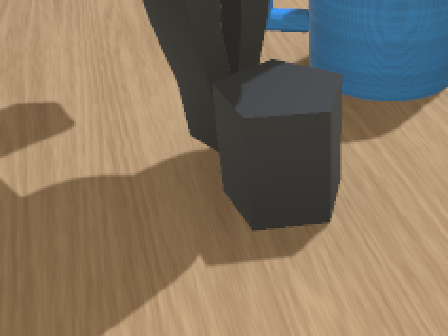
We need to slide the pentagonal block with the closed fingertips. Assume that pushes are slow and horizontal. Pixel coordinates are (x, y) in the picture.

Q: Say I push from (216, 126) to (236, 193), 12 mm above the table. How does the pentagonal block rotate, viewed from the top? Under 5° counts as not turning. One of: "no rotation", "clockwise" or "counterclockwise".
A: counterclockwise
